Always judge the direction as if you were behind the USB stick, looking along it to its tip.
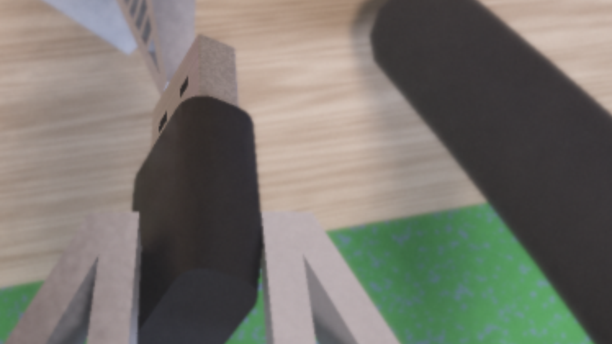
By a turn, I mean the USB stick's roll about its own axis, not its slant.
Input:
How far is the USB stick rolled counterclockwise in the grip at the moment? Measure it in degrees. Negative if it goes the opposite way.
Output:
-27
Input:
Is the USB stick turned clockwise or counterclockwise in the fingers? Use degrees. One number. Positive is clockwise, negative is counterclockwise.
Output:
27
